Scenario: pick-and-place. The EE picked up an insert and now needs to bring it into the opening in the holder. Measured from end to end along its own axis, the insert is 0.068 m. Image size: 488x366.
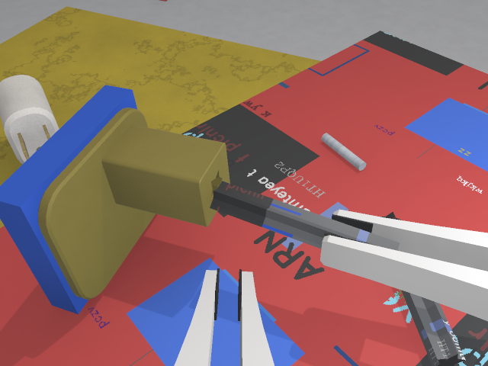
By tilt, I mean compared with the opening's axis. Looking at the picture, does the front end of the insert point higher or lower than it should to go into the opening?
higher

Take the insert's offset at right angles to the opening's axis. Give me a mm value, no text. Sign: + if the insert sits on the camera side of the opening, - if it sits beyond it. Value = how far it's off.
3

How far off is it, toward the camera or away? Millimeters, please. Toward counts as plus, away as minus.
+3 mm

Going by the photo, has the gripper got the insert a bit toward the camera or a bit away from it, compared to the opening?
A bit toward the camera, 3 mm.

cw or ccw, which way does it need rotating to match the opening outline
ccw

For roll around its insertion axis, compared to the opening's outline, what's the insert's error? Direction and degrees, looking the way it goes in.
Clockwise 10°

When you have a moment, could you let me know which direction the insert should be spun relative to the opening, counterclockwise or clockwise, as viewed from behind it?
Counterclockwise

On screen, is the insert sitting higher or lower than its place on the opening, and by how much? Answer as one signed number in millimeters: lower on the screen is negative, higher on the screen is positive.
-4 mm

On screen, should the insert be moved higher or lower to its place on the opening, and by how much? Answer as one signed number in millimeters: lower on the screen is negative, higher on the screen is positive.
+4 mm

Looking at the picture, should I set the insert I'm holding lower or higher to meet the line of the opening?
higher
